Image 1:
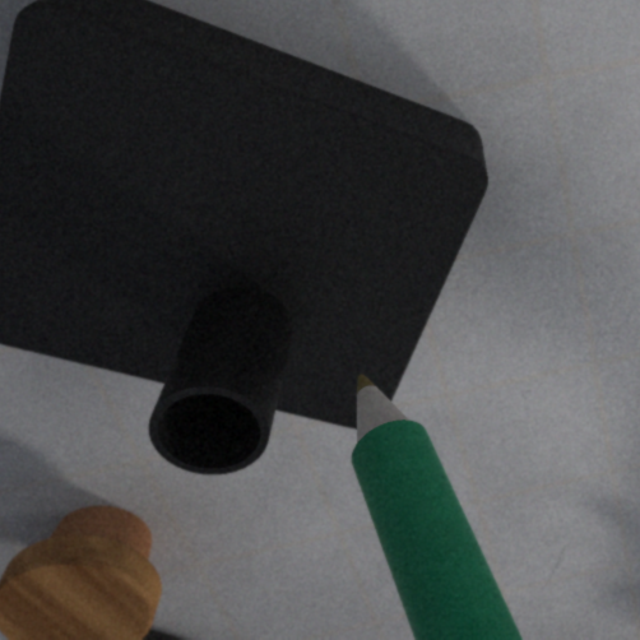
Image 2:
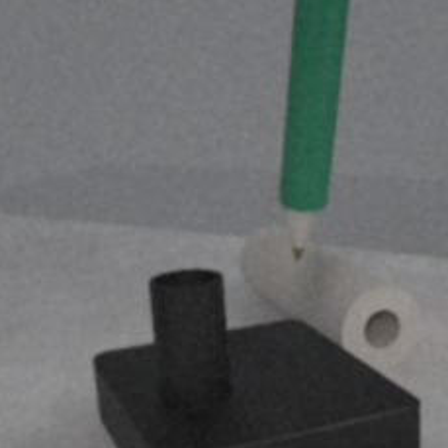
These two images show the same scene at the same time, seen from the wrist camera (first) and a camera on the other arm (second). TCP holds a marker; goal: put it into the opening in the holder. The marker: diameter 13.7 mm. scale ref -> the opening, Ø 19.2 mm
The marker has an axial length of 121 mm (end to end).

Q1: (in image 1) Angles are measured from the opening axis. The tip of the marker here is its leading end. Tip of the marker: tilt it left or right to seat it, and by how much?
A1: Right by 19°
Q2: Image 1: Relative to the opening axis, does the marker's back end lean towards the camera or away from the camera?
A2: Away
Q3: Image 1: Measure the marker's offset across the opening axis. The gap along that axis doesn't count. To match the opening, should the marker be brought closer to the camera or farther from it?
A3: Farther
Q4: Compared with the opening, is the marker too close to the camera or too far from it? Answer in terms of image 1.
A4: Too close
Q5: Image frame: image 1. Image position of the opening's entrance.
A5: [209, 432]
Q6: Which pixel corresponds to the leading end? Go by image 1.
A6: [361, 377]
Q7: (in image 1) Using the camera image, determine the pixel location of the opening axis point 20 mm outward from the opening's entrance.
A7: [186, 505]
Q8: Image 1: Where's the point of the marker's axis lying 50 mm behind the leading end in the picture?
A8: [451, 598]
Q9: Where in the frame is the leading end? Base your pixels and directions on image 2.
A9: [297, 258]
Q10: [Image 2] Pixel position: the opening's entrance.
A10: [185, 278]
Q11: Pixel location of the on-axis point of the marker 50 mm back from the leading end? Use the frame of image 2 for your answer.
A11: [313, 95]
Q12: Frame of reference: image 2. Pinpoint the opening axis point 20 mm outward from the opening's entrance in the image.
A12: [180, 212]
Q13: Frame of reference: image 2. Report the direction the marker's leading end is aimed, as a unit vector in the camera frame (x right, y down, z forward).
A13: [-0.05, 0.82, 0.57]
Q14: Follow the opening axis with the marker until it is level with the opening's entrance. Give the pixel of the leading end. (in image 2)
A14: [298, 282]
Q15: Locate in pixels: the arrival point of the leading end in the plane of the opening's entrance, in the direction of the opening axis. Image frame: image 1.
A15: [363, 356]
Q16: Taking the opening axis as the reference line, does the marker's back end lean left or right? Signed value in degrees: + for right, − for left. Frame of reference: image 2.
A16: 6
